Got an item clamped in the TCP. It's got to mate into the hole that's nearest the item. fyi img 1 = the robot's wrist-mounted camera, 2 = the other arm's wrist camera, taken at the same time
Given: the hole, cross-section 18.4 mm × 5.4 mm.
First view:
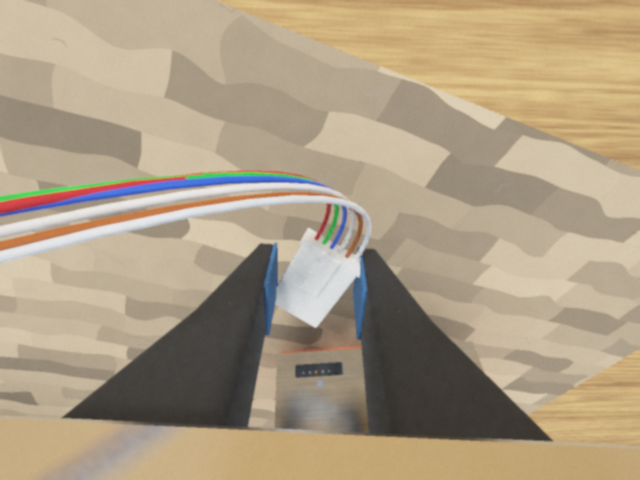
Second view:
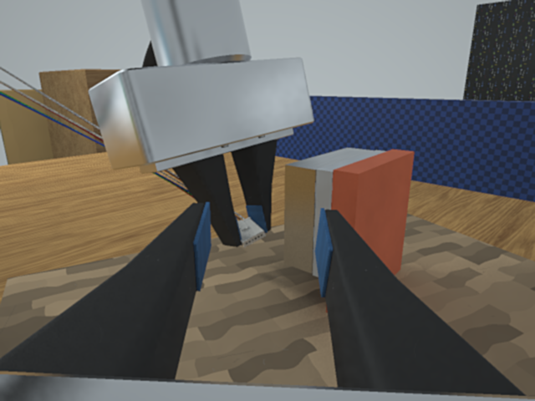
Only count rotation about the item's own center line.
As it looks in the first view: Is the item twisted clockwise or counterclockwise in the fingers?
Clockwise
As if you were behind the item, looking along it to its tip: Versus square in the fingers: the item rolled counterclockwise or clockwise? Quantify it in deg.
Clockwise, 16°
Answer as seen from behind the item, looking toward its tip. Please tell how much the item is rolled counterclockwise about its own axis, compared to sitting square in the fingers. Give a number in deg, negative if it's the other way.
-16
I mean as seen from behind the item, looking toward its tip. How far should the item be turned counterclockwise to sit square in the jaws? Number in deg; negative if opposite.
16
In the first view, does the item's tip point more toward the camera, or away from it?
Away
